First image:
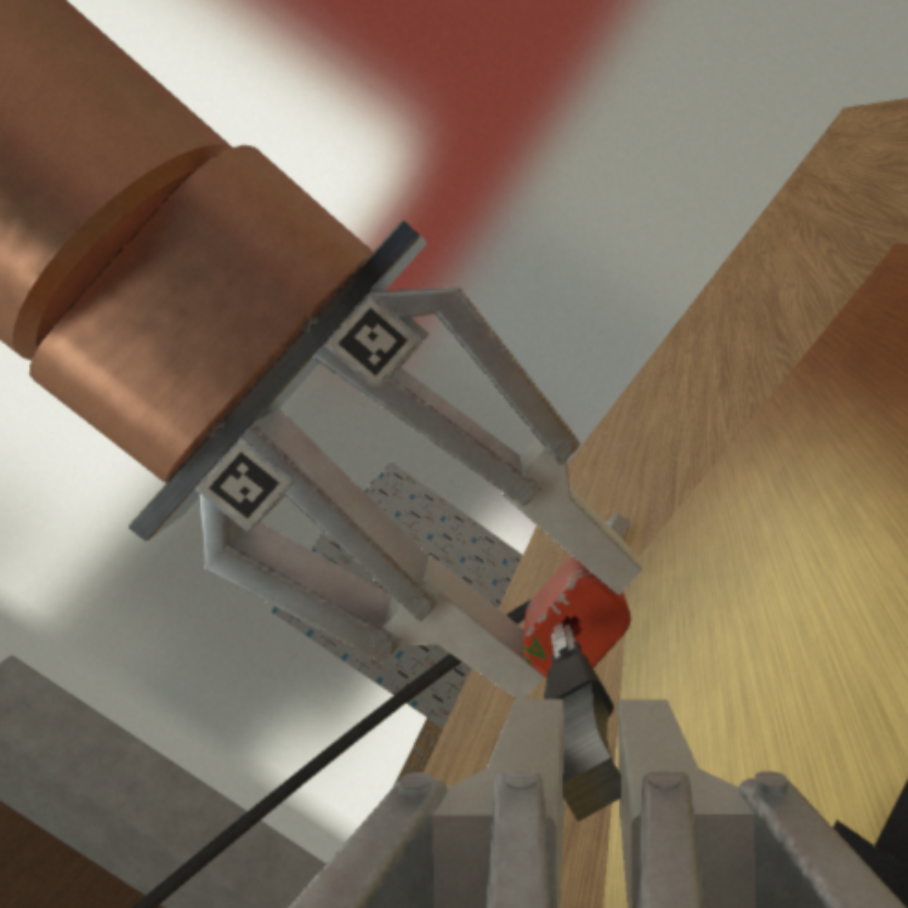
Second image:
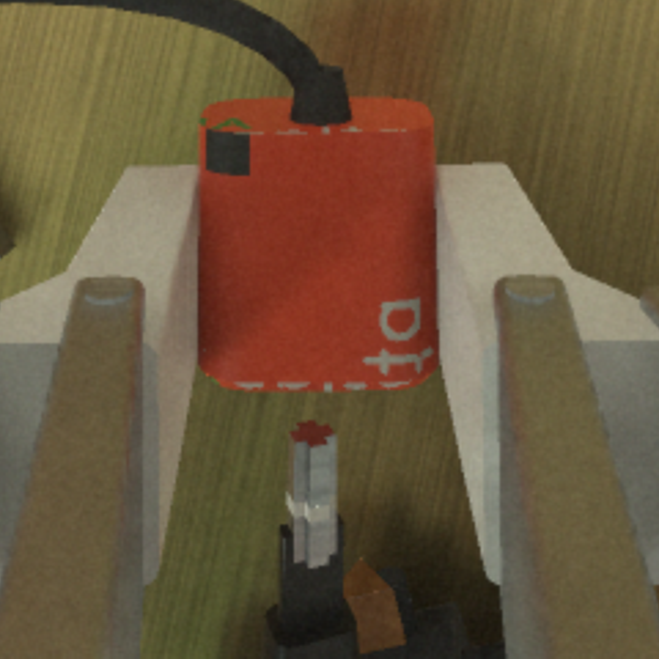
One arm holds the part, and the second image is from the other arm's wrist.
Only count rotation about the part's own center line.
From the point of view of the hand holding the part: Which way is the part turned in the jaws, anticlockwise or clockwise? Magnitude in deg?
Anticlockwise, 27 deg
